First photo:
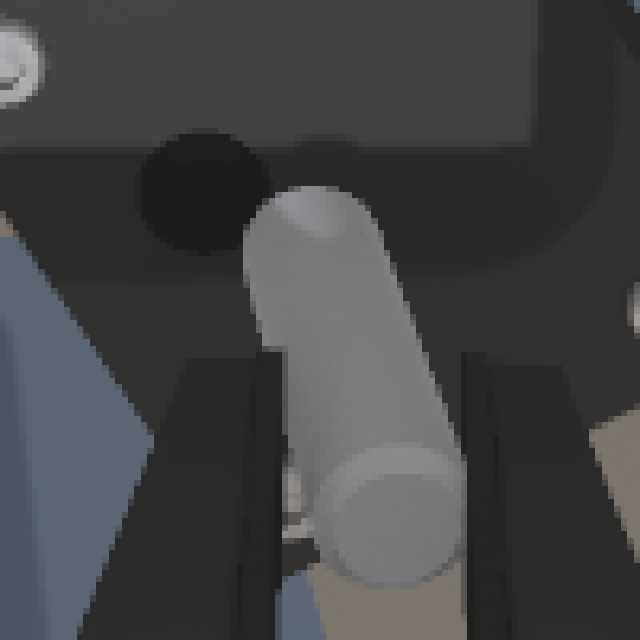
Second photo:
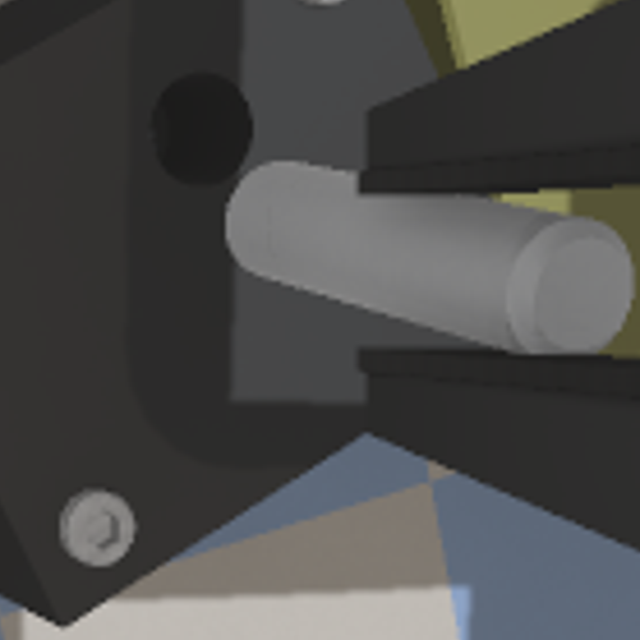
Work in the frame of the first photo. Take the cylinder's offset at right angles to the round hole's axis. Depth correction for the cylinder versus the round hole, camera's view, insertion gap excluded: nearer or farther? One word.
farther
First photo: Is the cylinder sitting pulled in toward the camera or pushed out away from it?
Pulled in toward the camera, 0.7 mm.
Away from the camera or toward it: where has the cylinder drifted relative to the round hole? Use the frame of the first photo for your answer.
Toward it
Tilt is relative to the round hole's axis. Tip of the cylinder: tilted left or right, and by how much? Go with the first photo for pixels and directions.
Left by 6°
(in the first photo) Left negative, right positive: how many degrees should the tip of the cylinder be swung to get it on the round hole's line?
6°
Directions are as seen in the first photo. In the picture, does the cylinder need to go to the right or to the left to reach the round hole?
It needs to go to the left.
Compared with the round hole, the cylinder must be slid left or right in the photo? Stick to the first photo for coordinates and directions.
Left
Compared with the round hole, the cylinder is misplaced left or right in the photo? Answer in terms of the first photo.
Right
